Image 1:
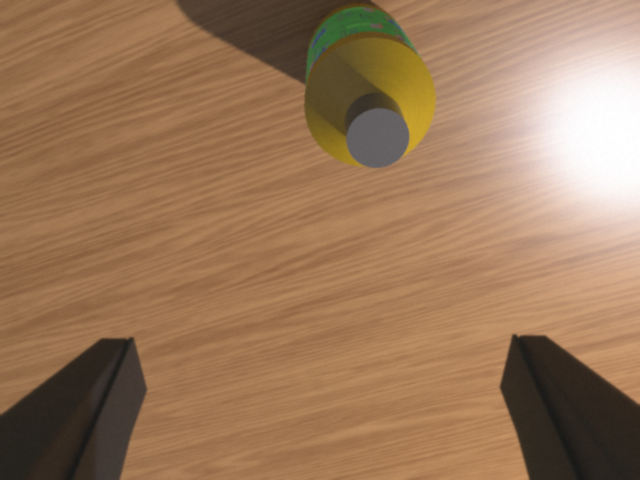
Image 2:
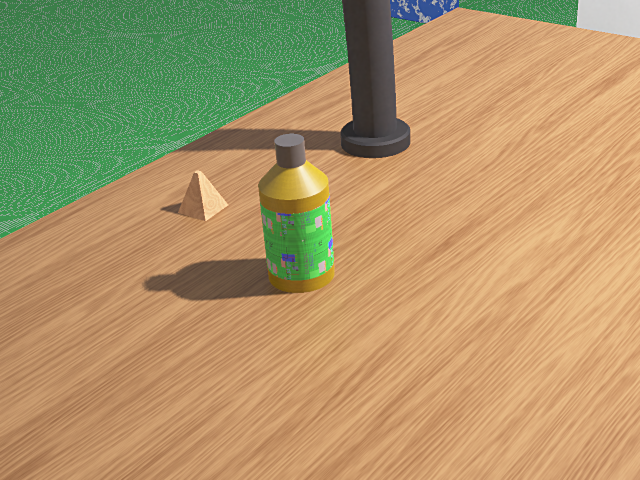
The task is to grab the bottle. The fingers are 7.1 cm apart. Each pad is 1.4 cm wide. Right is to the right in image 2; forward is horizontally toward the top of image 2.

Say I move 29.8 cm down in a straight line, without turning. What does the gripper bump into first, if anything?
The bottle
